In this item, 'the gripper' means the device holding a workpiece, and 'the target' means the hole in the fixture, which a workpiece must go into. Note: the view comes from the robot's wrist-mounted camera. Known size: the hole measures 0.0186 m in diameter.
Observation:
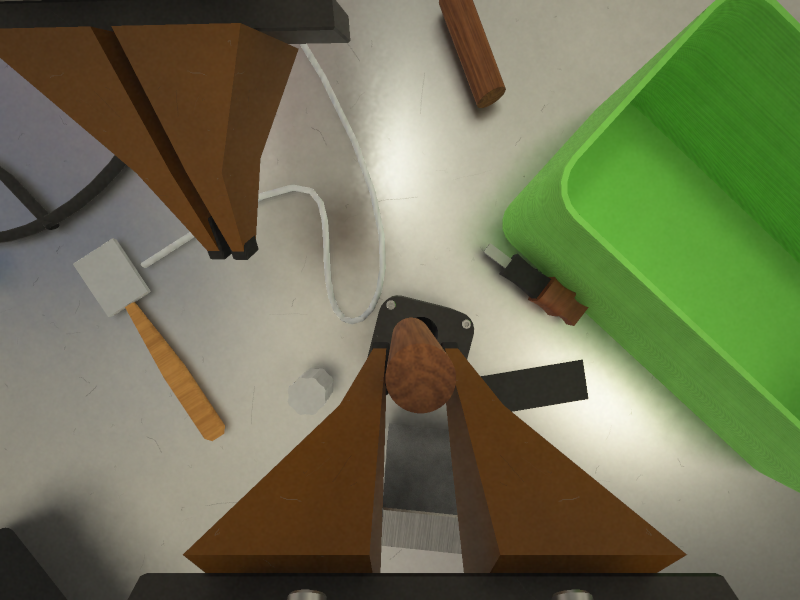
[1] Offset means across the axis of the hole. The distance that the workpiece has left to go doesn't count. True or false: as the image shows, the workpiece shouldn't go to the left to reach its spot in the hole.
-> True
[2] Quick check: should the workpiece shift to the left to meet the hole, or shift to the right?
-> It should shift to the right.
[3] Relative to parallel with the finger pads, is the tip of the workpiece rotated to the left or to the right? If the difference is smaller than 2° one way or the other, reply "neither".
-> neither
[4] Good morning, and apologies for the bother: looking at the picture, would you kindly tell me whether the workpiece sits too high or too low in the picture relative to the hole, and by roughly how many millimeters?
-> Too high, by 2.5 mm
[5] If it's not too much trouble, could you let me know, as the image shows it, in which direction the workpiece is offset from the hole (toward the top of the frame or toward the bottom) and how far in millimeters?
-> Toward the top of the frame, 2.5 mm
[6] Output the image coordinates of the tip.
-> [411, 336]
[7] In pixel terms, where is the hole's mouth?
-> [420, 334]
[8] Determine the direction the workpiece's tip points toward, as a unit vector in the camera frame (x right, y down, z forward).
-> [0.00, -0.04, 1.00]
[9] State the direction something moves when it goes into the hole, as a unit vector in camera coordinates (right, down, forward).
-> [0.00, -0.04, 1.00]
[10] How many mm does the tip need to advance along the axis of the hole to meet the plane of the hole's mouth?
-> Unclear from nearly end-on: about 13 to 30 mm. A look from the side would help.
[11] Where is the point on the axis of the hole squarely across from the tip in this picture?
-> [424, 341]
